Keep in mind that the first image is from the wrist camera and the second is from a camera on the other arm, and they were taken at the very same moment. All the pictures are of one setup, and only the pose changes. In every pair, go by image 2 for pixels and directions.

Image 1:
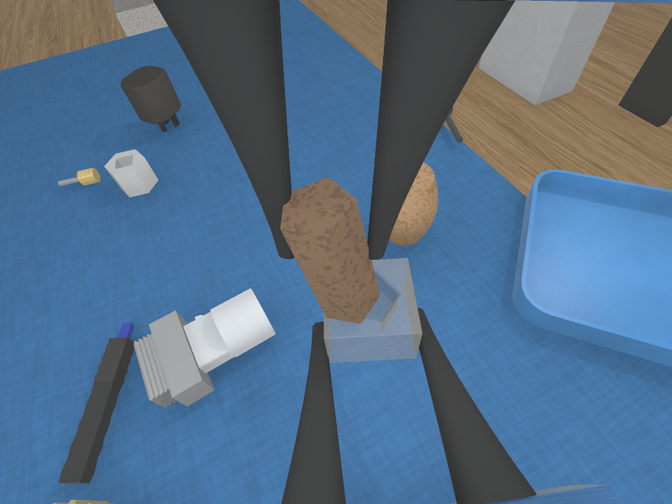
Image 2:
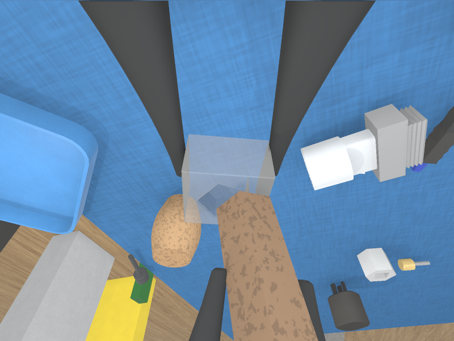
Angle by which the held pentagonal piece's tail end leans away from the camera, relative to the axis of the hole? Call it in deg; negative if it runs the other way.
+1
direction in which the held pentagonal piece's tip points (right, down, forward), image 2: [-0.14, -0.71, 0.69]

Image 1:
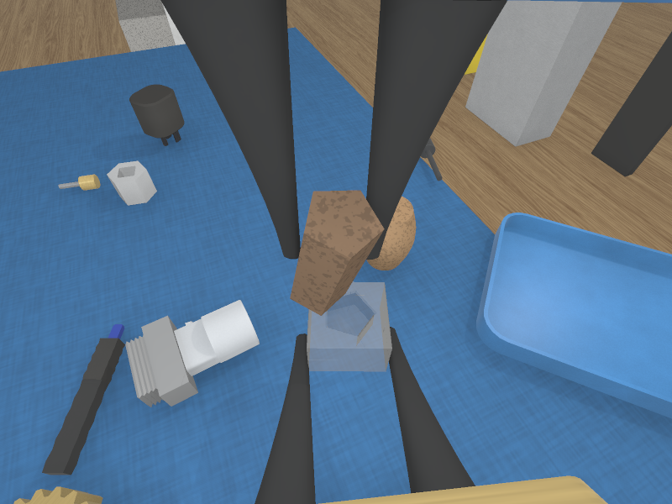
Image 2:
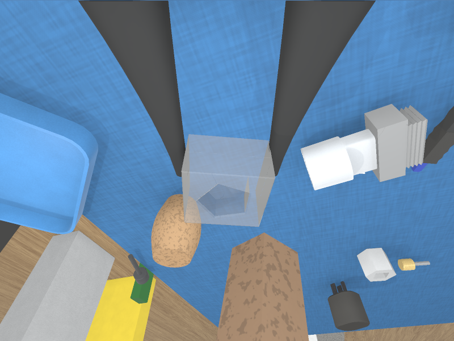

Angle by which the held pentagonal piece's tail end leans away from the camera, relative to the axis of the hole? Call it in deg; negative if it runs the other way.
-16
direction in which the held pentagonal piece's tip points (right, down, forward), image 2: [0.15, -0.48, 0.86]
